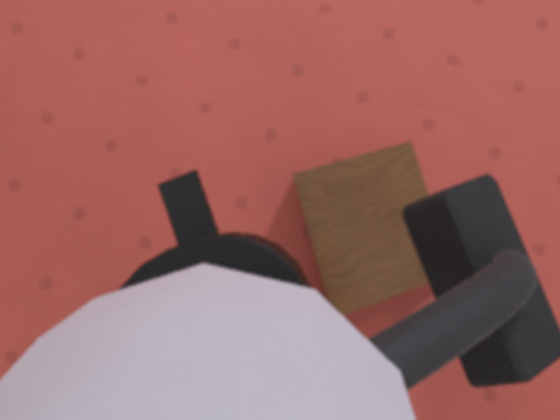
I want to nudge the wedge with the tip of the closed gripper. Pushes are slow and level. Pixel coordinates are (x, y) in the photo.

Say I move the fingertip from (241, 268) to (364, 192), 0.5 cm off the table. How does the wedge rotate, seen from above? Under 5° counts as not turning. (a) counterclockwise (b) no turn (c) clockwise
c
